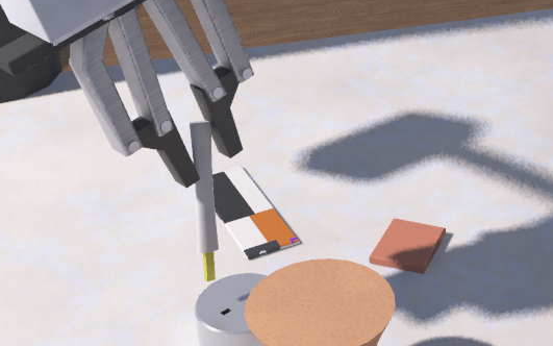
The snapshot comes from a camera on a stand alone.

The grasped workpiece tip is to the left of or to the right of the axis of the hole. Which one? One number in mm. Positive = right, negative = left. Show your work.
Tip at x=210, y=280, hole at x=225, y=311
Gap along the axis ≈ 11.9 mm
Pushed straight in, it lands at x=212, y=302
Its miss has a component of 11.8 px left
Scale that way ≈ 2.43 px/mm
Offset = 11.8 / 2.43 = 4.9 mm
=> -4.9
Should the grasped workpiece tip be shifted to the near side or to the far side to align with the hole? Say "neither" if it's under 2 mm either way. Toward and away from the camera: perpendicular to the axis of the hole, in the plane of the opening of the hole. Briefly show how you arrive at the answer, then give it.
Tip at x=210, y=280, hole at x=225, y=311
Gap along the axis ≈ 11.9 mm
Pushed straight in, it lands at x=212, y=302
Its miss has a component of 10.9 px to the far side
Scale that way ≈ 1.5 px/mm
Offset = 10.9 / 1.5 = 7.3 mm
=> near side
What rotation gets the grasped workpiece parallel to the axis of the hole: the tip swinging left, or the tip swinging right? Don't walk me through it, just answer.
right
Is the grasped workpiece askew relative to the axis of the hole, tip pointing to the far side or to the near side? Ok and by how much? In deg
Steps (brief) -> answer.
If it were straight, the grasped workpiece would be seen about 53° from end-on
It's seen about 75° from end-on
Its upper end leans 75 - 53 = 22° to the far side, so its tip points to the near side
=> 22 deg to the near side
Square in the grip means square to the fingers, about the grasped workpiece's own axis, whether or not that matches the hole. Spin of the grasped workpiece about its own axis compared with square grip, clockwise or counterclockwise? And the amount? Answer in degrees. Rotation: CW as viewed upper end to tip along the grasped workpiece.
Hard to tell from this view: probably between 3 deg clockwise and 39 deg counterclockwise. A closer look or another angle would help.
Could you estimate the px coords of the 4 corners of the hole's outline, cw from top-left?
x=219, y=312, x=228, y=308, x=231, y=310, x=223, y=315
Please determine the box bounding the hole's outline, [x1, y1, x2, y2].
[219, 308, 231, 315]
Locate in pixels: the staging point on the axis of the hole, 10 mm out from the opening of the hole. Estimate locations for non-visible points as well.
x=223, y=292
